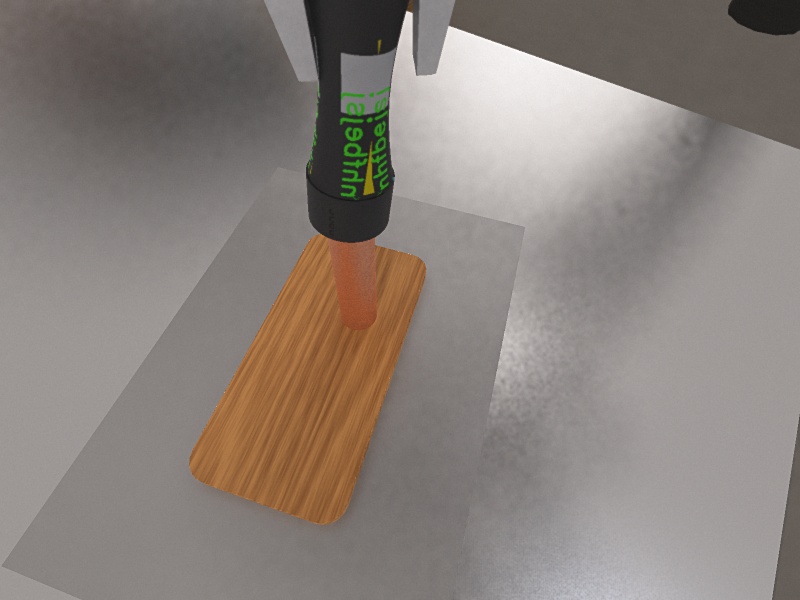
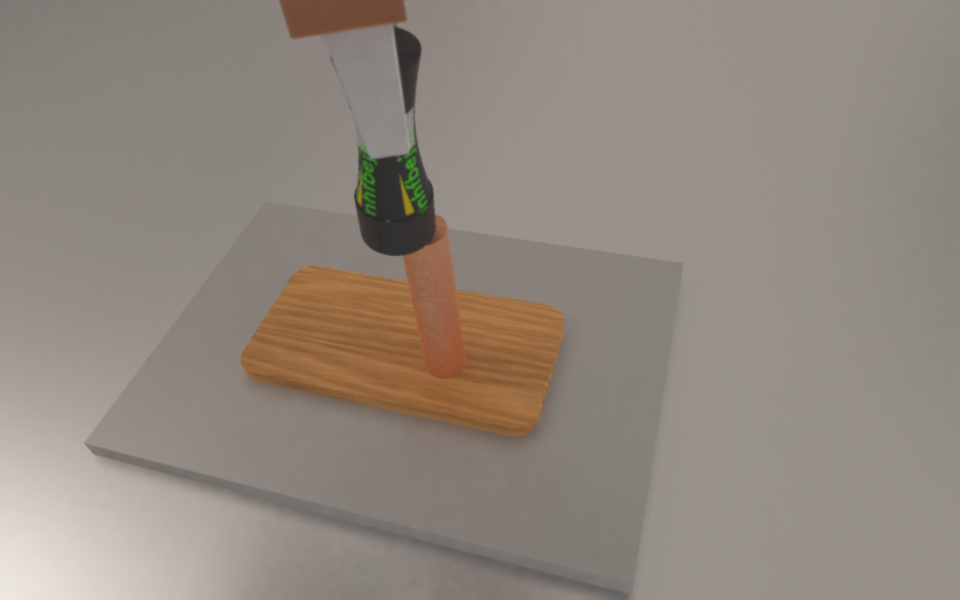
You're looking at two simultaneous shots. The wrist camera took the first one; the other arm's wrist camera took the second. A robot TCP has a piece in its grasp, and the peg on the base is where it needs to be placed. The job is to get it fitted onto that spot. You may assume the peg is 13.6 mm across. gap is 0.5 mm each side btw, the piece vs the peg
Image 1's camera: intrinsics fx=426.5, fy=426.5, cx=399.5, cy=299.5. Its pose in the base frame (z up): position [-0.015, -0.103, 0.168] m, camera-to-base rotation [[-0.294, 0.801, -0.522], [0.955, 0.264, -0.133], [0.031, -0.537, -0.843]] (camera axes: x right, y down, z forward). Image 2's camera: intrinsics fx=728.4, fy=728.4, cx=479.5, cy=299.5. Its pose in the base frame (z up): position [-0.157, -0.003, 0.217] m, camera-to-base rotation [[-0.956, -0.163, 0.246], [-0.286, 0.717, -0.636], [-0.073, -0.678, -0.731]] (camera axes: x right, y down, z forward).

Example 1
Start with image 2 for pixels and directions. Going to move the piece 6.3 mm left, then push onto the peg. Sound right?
Not yet. That move goes the wrong way. Swing the piece's upper end 3 deg left and 6 deg to the far side, pivoting on its bottom. Move the piece 6.3 mm right. Then push it straight on.
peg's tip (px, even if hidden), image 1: (347, 201)
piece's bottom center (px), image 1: (349, 214)
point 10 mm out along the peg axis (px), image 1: (344, 171)
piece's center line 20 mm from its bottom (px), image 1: (352, 144)
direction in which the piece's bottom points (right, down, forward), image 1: [-0.13, 0.59, 0.79]
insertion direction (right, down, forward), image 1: [-0.03, 0.54, 0.84]
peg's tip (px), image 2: (422, 229)
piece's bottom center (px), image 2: (398, 228)
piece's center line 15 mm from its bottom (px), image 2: (393, 187)
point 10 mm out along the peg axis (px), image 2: (417, 200)
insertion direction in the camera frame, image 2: [0.07, 0.68, 0.73]
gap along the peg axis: 1.5 mm
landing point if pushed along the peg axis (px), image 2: (399, 232)
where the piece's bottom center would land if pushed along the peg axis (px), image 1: (349, 218)
